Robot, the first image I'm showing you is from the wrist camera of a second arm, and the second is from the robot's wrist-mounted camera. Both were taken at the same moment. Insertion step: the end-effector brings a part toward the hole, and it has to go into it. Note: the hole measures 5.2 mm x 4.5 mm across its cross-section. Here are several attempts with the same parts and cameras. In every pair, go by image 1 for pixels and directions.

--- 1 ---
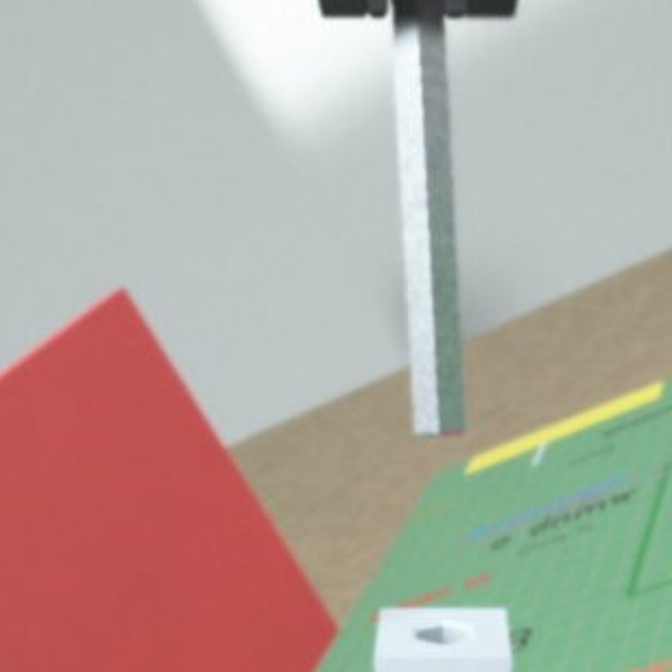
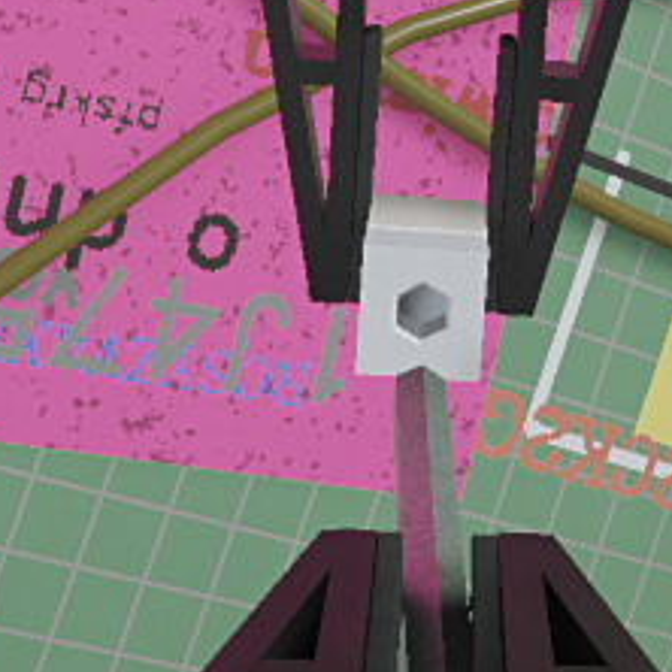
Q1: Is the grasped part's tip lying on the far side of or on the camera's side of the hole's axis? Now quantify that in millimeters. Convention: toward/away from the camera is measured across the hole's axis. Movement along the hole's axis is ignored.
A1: far side, 1.9 mm

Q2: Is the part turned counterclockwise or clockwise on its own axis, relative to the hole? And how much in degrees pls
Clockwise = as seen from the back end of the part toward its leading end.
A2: clockwise, 3°

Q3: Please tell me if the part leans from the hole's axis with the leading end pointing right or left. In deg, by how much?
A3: right, 3°

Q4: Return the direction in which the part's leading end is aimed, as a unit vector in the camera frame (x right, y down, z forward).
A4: [0.05, 0.99, 0.15]

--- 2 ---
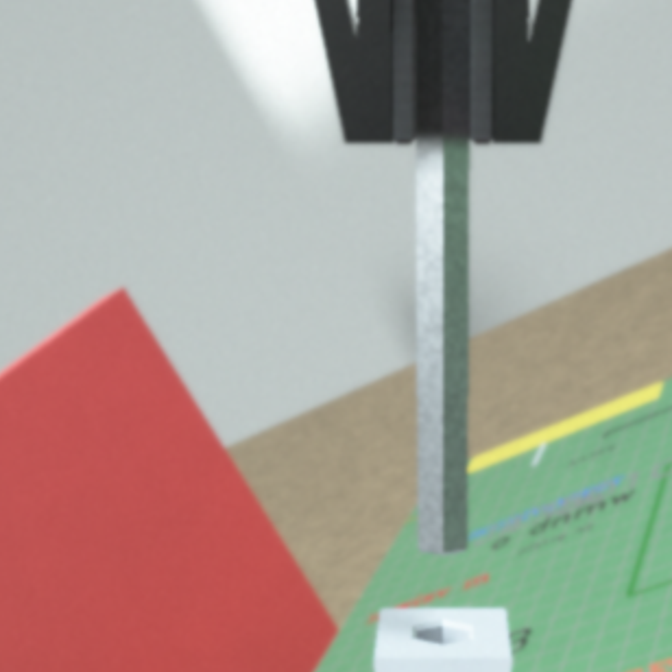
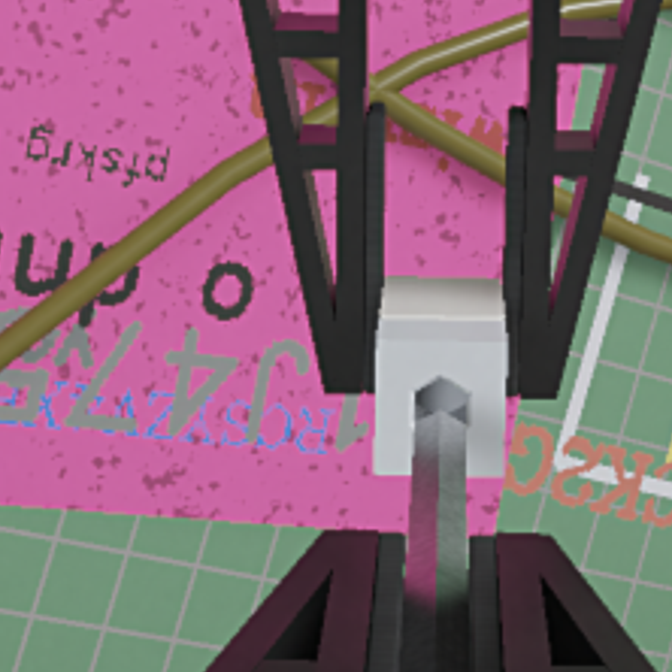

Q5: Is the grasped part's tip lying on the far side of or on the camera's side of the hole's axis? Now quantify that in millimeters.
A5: 0.0 mm

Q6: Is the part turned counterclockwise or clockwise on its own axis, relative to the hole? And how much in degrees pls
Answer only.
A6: 0°

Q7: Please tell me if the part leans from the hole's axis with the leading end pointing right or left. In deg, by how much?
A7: 0°

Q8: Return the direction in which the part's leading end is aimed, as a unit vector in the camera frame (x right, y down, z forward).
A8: [0.00, 0.96, 0.27]
